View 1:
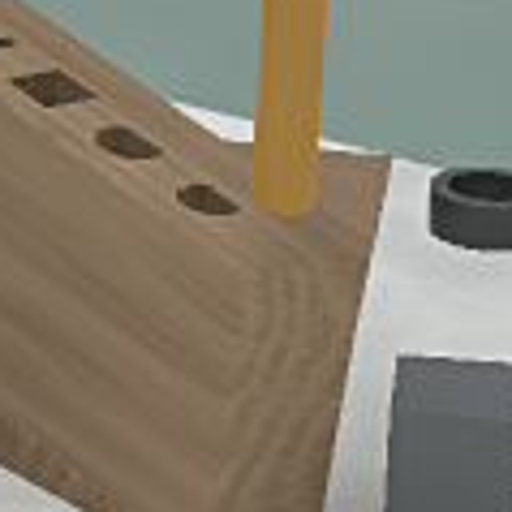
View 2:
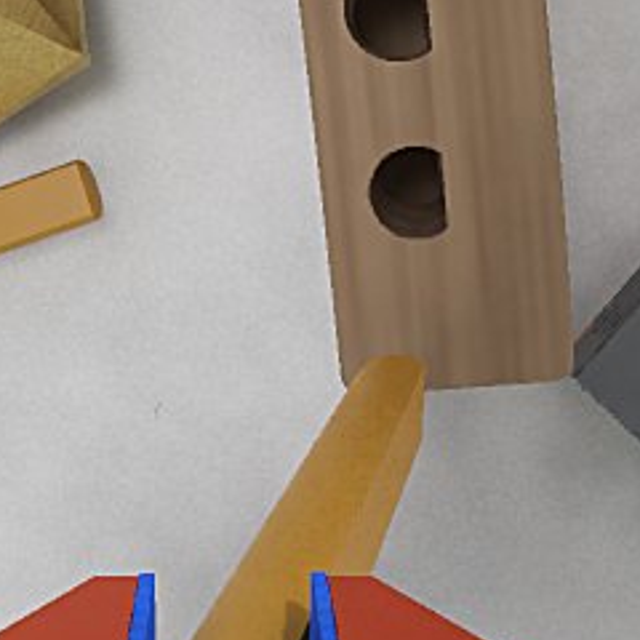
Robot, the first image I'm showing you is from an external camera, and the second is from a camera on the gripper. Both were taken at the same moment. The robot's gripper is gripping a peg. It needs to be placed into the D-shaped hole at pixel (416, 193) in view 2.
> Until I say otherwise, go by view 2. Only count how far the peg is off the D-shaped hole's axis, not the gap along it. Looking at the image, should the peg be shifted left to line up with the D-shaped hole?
No
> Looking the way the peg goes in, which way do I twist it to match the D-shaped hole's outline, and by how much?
Counterclockwise, 6.9°
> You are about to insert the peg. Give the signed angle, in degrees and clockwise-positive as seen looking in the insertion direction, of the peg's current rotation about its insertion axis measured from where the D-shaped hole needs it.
+6.9°
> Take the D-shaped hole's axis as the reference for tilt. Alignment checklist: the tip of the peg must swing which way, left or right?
left
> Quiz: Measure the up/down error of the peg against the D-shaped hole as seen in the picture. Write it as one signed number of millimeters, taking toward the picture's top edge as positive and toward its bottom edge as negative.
-23 mm
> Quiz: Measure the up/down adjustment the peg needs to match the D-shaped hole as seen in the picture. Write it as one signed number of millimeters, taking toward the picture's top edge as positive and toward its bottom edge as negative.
+23 mm
